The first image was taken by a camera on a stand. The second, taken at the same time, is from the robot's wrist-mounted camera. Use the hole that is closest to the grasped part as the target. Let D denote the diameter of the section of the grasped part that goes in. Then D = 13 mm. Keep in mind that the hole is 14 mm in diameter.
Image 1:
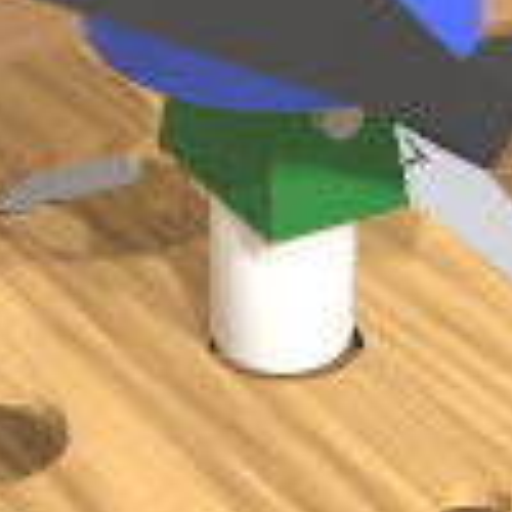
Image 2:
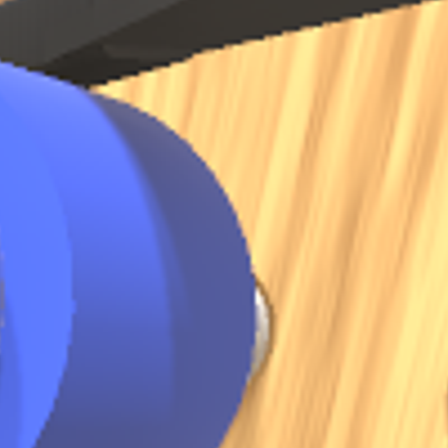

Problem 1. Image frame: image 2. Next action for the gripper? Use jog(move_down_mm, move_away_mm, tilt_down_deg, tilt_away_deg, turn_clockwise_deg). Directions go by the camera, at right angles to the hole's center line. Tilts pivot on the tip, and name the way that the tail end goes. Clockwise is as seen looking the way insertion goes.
jog(-0.1, 0.4, 1, 0, 0)
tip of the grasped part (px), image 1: [281, 340]
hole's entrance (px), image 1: [285, 342]
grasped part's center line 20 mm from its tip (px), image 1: [282, 145]
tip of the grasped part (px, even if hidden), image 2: [206, 331]
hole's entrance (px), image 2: [204, 329]
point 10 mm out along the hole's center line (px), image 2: [158, 328]
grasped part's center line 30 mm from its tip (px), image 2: [58, 318]
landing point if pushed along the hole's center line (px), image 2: [207, 331]
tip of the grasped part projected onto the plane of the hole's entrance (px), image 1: [281, 343]
